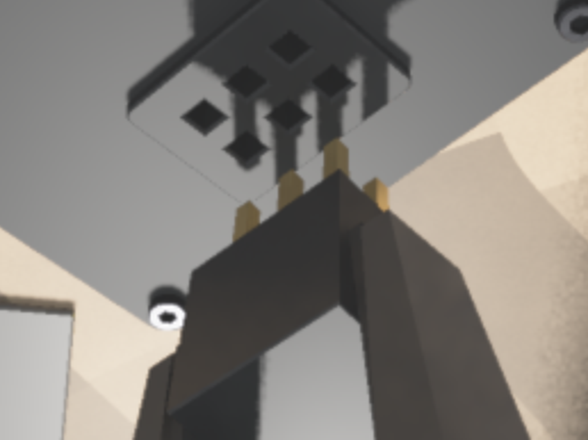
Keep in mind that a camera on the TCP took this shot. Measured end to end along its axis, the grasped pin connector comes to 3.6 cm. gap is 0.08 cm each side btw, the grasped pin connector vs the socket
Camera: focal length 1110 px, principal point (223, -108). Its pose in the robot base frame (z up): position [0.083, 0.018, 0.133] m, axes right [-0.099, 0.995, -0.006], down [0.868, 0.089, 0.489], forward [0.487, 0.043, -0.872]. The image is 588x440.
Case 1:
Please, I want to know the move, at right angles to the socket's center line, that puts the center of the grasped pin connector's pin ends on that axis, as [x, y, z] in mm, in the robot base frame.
[-12.8, -7.4, 0.0]

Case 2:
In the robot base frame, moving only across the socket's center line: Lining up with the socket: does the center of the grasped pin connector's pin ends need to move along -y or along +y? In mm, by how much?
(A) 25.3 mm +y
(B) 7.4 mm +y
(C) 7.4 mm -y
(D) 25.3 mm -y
C

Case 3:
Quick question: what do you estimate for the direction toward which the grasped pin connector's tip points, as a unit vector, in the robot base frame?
[0.11, 0.10, -0.99]

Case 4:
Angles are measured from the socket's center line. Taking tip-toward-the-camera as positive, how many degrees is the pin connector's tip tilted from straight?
-7 degrees

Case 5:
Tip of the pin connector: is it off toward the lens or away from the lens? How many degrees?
Away from the lens, 7°

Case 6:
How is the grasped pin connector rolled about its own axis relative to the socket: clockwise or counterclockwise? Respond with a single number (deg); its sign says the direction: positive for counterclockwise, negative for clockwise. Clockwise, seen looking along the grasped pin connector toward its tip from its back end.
-2

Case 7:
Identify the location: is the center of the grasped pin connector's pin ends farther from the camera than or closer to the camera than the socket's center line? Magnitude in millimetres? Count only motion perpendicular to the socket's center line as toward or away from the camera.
farther, 14.0 mm

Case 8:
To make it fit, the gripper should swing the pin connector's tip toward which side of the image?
Left

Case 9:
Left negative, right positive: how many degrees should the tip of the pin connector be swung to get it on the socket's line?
-5°
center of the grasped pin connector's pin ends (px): (311, 198)
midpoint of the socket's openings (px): (267, 100)
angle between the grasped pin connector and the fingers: 8°
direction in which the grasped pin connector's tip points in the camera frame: [0.10, -0.38, 0.92]
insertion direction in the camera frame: [0.01, -0.49, 0.87]
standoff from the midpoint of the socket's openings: 4.2 mm
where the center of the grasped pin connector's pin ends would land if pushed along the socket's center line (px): (309, 176)
